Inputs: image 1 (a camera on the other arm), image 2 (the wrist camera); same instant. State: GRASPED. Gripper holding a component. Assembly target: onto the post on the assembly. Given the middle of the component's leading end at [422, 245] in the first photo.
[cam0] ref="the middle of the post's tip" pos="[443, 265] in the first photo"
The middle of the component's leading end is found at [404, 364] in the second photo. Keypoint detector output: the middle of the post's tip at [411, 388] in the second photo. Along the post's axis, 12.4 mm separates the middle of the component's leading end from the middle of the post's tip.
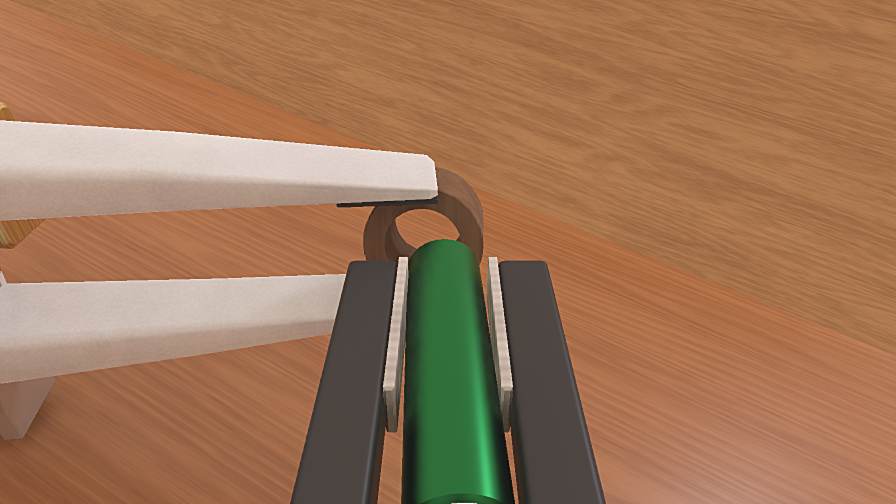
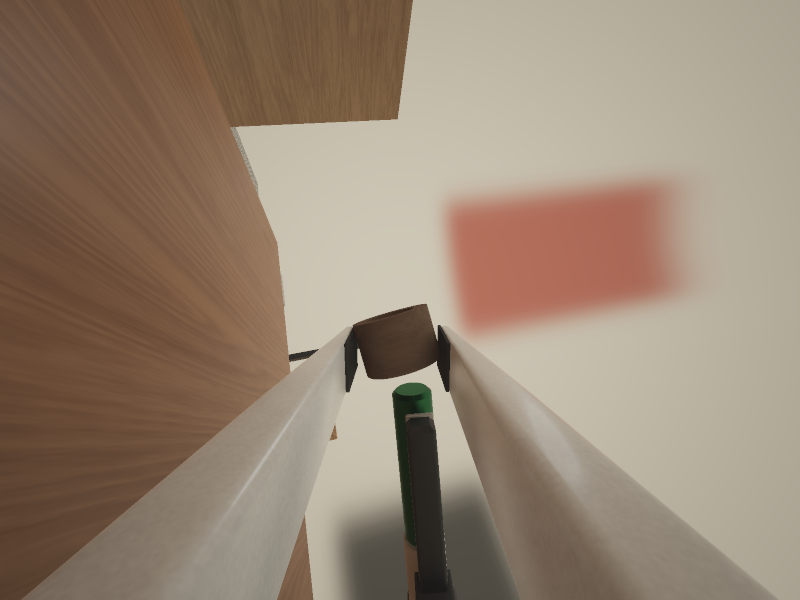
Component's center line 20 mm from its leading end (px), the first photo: [429, 220]
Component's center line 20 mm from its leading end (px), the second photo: [390, 317]
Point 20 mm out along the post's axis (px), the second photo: [407, 342]
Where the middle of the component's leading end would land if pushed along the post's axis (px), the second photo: [406, 394]
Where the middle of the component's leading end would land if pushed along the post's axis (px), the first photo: [423, 273]

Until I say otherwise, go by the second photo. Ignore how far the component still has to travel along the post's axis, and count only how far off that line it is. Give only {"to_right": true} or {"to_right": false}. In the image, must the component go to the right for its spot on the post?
{"to_right": true}

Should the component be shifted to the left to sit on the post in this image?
No

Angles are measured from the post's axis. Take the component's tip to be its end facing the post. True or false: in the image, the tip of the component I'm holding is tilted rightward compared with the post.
True

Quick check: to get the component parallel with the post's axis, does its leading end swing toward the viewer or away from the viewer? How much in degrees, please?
Away, 5.4°

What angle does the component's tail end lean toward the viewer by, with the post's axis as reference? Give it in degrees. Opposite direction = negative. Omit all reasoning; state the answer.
-5.4

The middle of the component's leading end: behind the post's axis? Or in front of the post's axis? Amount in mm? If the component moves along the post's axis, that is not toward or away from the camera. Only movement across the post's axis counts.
In front, 4.8 mm

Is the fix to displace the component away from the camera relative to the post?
Yes

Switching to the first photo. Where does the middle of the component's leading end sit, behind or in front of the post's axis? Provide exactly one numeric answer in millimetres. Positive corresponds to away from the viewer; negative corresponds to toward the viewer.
2.0

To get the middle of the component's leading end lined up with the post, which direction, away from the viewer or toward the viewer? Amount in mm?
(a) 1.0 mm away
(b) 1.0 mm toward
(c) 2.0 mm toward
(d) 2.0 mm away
c
